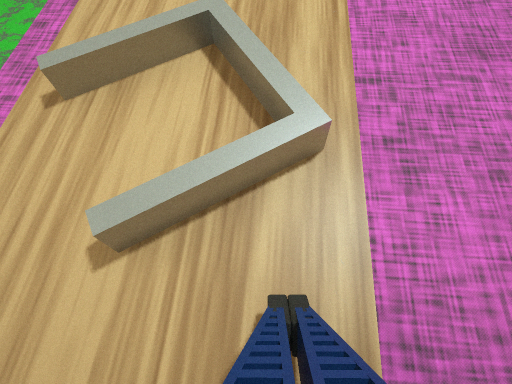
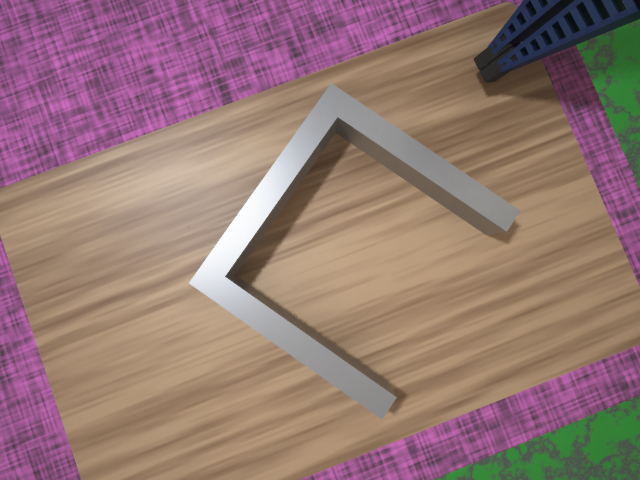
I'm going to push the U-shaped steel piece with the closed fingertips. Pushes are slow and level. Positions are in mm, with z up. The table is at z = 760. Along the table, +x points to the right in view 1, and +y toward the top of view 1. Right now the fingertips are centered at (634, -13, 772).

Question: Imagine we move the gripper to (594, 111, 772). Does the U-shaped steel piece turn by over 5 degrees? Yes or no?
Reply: No
